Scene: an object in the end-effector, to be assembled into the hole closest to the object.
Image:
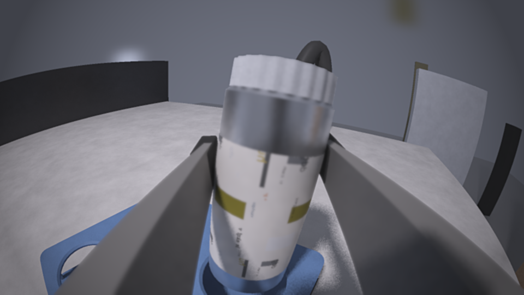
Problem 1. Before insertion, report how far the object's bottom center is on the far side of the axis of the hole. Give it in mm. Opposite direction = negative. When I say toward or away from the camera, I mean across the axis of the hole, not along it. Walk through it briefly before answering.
Bottom at (247, 264), hole at (244, 275)
Gap along the axis ≈ 7.0 mm
Pushed straight in, it lands at (246, 270)
Its miss has a component of 5.2 px further from the camera
Scale that way ≈ 1.17 px/mm
Offset = 5.2 / 1.17 = 4.4 mm
Final answer: 4.4

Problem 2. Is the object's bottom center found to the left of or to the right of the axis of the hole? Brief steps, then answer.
Bottom at (247, 264), hole at (244, 275)
Gap along the axis ≈ 7.0 mm
Pushed straight in, it lands at (246, 270)
Its miss has a component of 2.2 px to the right
Scale that way ≈ 1.49 px/mm
Offset = 2.2 / 1.49 = 1.5 mm
Final answer: right

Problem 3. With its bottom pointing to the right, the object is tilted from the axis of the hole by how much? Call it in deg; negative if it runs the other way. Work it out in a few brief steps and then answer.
Bottom at (247, 264)
50 mm back along its center line: (259, 203)
If it were straight, that would be at (248, 207)
The difference has a component of 11.7 px to the right
At about 1.94 px/mm, that's 11.7 / 1.94 = 6.0 mm
Its rear end leans asin(6.0 / 50) = 7° that way, so its bottom points to the left
Final answer: -7

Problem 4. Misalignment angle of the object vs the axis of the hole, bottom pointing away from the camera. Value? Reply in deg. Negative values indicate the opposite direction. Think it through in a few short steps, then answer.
Bottom at (247, 264)
50 mm back along its center line: (259, 203)
If it were straight, that would be at (248, 207)
The difference has a component of 5.6 px further from the camera
At about 1.17 px/mm, that's 5.6 / 1.17 = 4.8 mm
Its rear end leans asin(4.8 / 50) = 6° that way, so its bottom points nearer to the camera
Final answer: -6
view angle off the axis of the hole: 32°
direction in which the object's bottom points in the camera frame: [-0.17, 0.96, 0.24]
